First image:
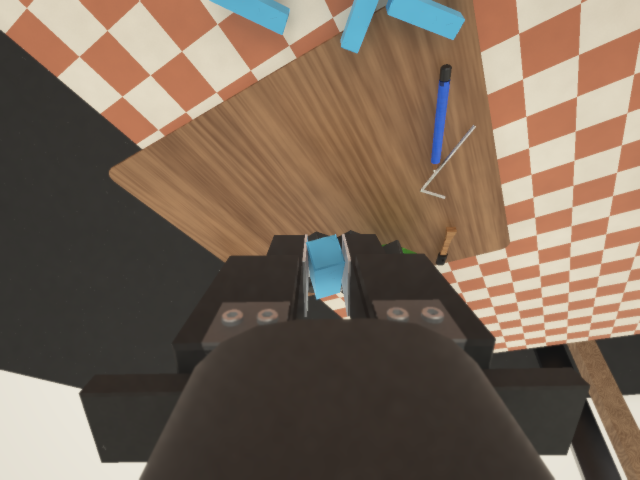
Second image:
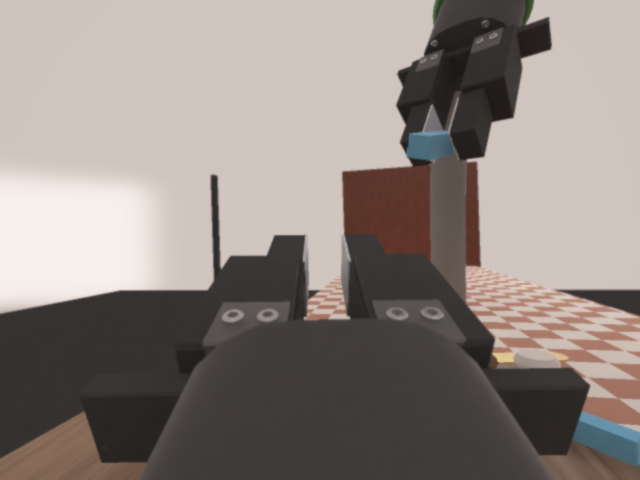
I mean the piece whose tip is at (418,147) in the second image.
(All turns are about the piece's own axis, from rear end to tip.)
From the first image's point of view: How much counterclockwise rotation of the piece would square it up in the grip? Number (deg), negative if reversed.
-15
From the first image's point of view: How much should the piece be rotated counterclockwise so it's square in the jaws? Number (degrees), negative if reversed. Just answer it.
-15
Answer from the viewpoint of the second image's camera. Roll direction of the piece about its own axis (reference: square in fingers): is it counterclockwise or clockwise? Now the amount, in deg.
clockwise, 15°
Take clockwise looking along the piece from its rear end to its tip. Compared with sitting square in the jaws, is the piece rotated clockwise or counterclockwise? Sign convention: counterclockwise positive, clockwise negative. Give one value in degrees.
15
